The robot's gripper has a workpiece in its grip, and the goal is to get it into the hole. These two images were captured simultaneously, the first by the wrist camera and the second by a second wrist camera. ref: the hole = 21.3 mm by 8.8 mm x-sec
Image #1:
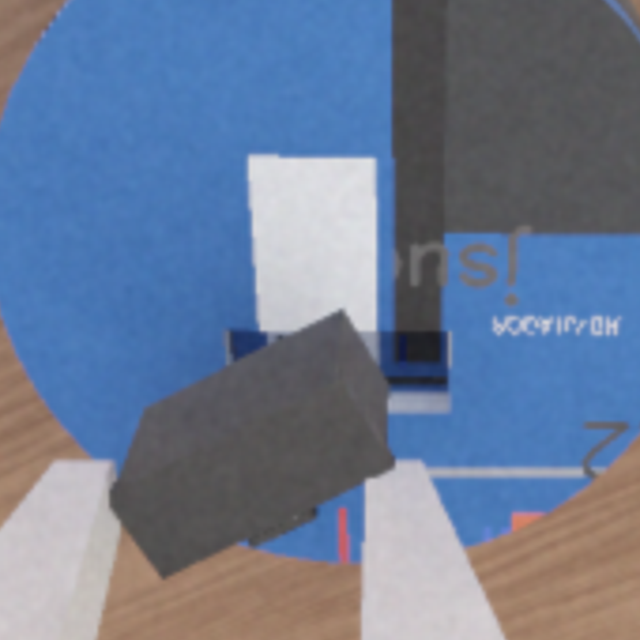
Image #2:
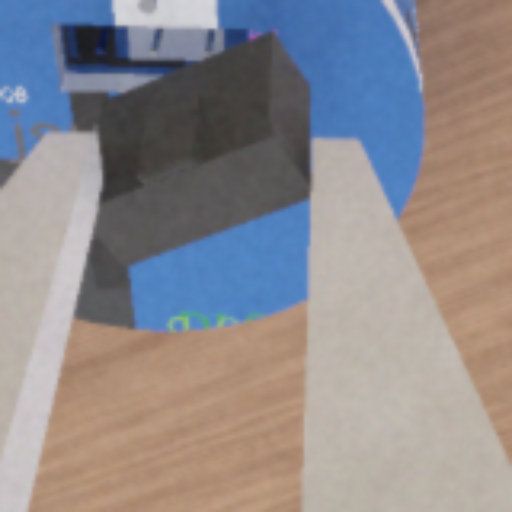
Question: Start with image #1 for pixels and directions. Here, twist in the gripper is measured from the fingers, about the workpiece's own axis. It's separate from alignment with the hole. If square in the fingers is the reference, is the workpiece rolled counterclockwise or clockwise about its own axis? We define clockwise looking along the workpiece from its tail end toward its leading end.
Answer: counterclockwise
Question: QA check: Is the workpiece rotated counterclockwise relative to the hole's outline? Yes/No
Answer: Yes
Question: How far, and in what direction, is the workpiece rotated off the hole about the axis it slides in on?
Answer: 28 degrees counterclockwise
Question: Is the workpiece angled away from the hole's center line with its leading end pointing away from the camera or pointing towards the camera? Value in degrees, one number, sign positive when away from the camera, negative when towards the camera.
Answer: 5
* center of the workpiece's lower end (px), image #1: [267, 394]
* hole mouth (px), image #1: [339, 372]
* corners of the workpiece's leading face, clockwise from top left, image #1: [144, 406], [343, 305], [389, 383], [195, 478]
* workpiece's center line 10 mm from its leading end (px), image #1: [256, 442]
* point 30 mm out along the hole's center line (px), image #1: [327, 556]
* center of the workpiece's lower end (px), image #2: [207, 91]
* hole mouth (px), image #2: [152, 60]
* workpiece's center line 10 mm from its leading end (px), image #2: [201, 153]
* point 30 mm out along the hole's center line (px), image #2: [116, 236]
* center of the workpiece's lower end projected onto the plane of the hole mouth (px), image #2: [211, 65]
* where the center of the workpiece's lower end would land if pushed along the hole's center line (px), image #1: [270, 367]
